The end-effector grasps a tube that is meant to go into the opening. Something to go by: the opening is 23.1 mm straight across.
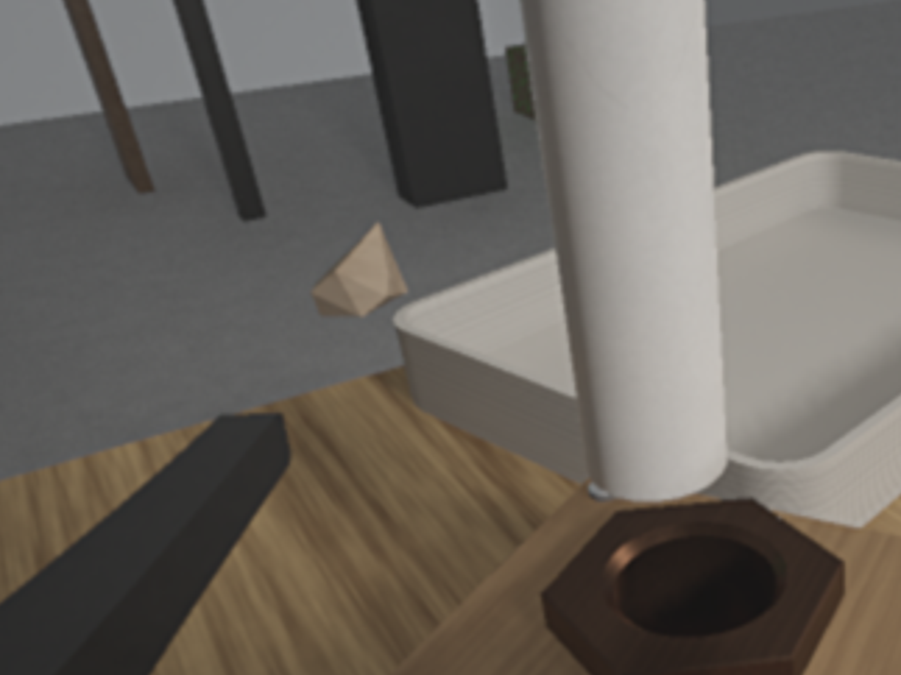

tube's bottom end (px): (656, 460)
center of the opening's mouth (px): (694, 575)
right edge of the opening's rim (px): (776, 567)
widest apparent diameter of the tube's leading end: 140 px
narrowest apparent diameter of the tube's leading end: 74 px
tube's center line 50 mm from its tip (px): (617, 57)
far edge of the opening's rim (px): (690, 528)
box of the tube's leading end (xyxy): [586, 425, 726, 500]
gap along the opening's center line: 18 mm
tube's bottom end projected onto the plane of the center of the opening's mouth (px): (666, 570)
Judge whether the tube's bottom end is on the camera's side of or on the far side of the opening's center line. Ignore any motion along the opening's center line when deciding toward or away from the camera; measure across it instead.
far side
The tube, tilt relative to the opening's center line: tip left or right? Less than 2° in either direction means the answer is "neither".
neither
